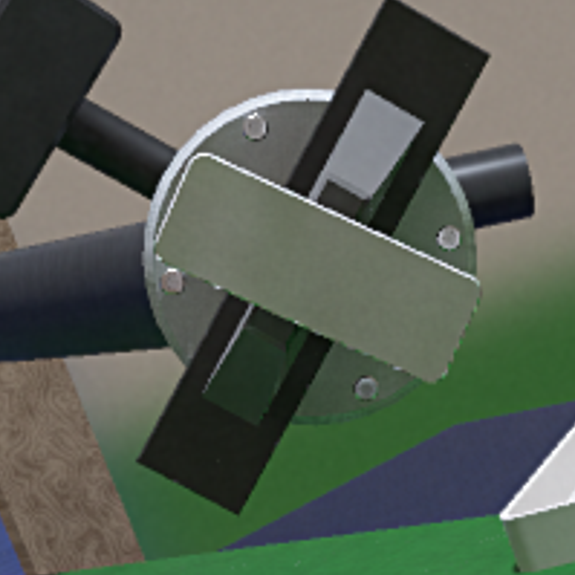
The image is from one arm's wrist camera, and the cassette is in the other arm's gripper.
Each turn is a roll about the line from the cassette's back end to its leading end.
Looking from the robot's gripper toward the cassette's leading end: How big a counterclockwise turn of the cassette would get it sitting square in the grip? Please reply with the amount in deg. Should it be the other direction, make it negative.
4.5
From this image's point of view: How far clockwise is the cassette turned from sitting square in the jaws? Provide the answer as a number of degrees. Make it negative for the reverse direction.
-4.5
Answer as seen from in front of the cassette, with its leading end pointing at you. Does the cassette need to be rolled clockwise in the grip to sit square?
yes
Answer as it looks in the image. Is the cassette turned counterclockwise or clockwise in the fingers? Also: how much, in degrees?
counterclockwise, 4.5°
